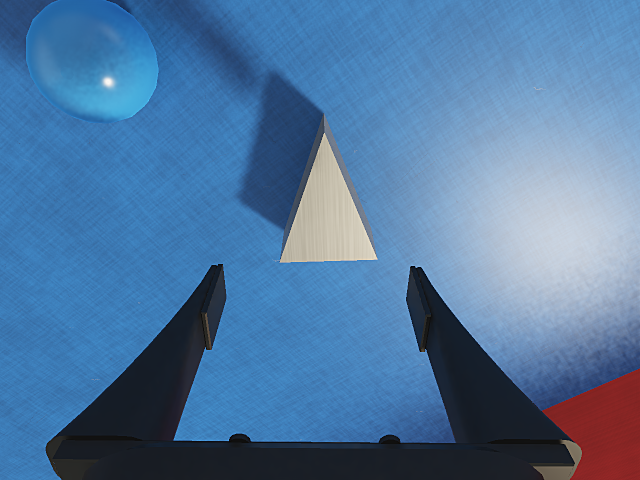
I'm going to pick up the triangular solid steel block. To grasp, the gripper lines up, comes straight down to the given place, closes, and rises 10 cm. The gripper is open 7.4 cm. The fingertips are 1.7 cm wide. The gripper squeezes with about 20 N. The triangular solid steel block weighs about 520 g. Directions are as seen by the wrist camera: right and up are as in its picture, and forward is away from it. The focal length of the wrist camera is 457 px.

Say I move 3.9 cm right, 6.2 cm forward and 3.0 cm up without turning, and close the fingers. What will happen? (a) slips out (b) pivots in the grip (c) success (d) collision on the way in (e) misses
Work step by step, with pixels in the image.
Open fingertips: [320, 216] and [457, 217]
Their height above the table: 2.4 cm
Way in: a finger hits the triangular solid steel block at [317, 238].
Answer: d

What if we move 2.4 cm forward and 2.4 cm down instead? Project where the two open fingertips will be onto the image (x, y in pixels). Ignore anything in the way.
[236, 327] and [397, 329]

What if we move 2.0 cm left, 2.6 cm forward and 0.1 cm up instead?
[193, 272] and [353, 274]

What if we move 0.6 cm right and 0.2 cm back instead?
[239, 281] and [423, 283]

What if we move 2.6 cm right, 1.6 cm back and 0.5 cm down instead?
[285, 297] and [484, 299]
